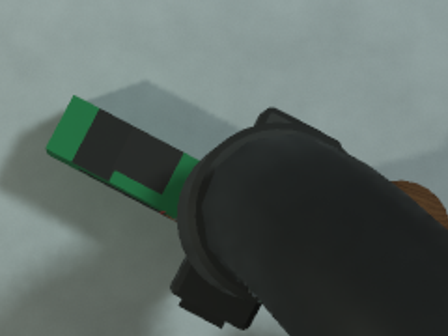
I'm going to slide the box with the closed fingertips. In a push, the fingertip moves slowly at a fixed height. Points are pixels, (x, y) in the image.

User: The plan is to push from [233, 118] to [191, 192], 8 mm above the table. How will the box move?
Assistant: It slides, and turns clockwise by about 30° (seen from above).
